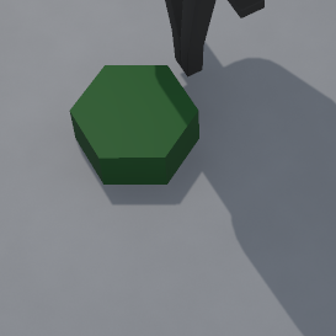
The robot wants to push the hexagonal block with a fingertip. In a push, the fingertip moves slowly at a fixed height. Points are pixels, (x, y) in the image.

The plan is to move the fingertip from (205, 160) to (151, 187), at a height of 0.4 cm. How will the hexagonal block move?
It slides, and turns clockwise by about 20° (seen from above).
